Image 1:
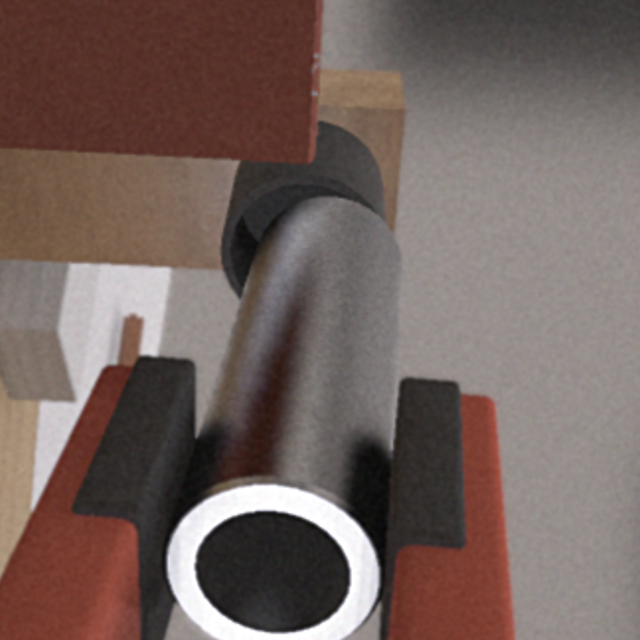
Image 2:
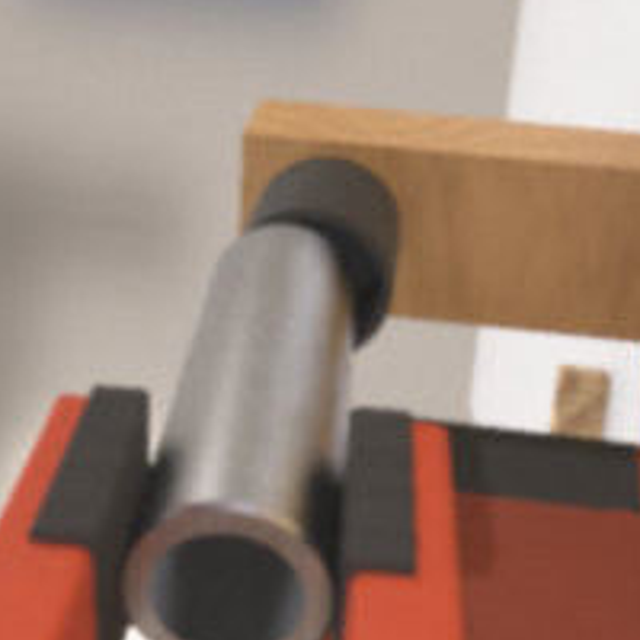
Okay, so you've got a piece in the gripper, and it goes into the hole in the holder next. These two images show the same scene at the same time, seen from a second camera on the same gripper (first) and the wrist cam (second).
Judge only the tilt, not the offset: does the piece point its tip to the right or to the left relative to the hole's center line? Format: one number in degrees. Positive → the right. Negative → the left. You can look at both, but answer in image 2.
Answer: -4
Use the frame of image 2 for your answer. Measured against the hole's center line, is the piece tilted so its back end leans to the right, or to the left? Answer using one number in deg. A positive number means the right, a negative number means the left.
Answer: 4
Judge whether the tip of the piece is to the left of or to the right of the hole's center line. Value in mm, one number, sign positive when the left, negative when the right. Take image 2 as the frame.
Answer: 4.0
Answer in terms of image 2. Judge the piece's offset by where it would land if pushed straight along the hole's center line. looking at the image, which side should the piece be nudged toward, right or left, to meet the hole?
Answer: right
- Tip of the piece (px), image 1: (328, 266)
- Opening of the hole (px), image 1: (304, 254)
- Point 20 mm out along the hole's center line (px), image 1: (300, 309)
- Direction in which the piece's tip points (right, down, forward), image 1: [0.09, -0.50, 0.86]
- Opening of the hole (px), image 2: (309, 288)
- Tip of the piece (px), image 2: (281, 294)
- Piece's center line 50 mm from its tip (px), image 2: (251, 457)
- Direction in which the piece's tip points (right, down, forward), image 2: [0.09, -0.50, 0.86]
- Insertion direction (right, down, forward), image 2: [0.15, -0.49, 0.86]
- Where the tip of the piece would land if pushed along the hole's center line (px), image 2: (285, 284)
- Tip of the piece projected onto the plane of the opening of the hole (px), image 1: (328, 256)
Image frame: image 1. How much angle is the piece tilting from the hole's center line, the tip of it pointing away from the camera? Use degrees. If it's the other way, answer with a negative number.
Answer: 0
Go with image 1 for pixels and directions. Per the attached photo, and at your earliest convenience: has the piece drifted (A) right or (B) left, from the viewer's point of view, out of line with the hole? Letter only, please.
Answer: A
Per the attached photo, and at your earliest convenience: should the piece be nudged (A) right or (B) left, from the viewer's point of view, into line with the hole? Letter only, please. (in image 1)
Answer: B
